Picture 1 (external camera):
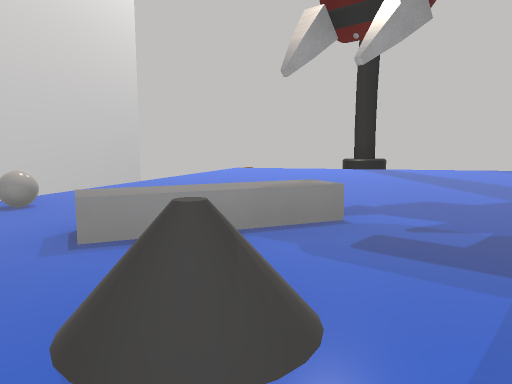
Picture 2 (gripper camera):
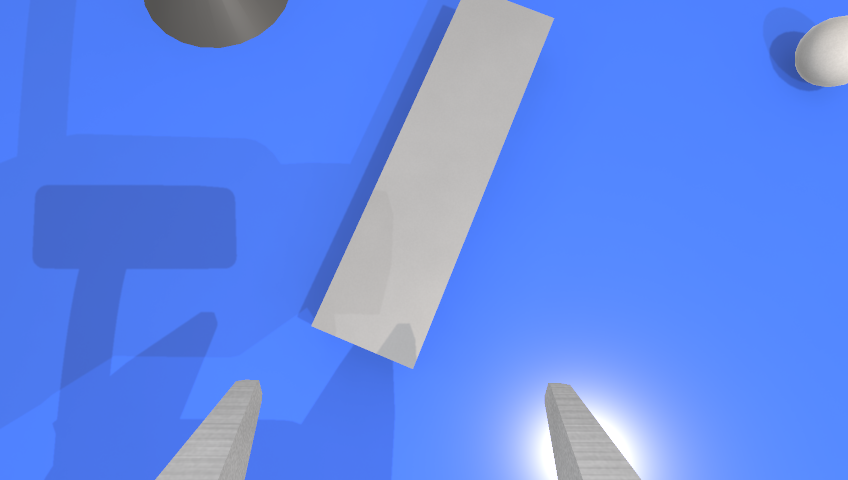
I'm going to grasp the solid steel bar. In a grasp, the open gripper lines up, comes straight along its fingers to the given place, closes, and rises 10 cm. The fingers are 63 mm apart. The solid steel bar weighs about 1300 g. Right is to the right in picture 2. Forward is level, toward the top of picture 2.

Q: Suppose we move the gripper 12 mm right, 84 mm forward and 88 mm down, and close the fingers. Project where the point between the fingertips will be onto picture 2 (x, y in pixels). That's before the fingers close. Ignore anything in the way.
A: [434, 172]

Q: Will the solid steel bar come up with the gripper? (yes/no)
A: no

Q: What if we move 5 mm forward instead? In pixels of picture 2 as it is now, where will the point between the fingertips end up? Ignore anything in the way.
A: [404, 364]

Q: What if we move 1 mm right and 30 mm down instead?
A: [406, 382]

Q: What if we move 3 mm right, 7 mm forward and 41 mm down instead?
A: [415, 355]

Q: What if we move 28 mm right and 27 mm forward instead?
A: [526, 270]

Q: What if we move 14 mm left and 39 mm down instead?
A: [356, 381]

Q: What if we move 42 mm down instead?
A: [404, 380]
